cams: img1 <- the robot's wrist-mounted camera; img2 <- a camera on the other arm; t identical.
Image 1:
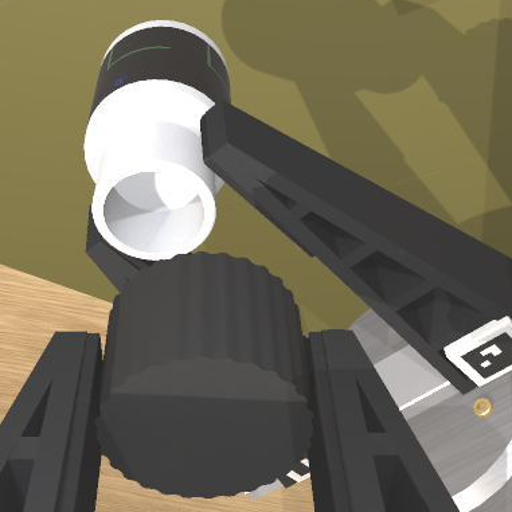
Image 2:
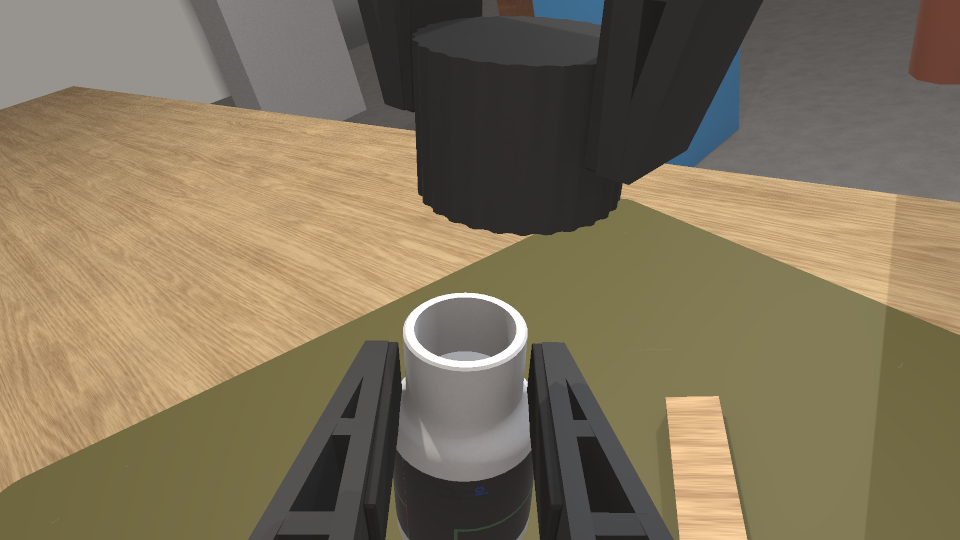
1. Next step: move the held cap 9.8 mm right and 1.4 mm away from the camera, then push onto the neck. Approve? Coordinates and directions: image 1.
No. That move goes the wrong way. Move the held cap 9.8 mm left and 1.4 mm away from the camera. Then slide it straight on.
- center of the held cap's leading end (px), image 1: (204, 325)
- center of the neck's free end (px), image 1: (154, 213)
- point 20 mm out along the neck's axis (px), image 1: (148, 280)
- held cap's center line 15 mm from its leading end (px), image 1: (205, 396)
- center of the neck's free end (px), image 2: (465, 327)
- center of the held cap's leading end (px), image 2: (518, 186)
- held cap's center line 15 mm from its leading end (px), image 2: (524, 89)
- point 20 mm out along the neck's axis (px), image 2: (466, 236)
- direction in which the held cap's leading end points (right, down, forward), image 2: [-0.02, 0.84, 0.55]
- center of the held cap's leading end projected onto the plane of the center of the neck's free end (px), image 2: (507, 347)
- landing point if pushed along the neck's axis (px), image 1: (204, 210)
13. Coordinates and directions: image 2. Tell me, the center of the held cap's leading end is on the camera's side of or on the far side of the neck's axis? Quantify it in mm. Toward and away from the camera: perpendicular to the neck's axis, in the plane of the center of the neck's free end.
5.6 mm to the camera's side
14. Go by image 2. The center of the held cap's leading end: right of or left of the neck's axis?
right
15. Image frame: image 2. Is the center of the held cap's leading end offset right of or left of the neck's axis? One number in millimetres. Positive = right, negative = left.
8.2
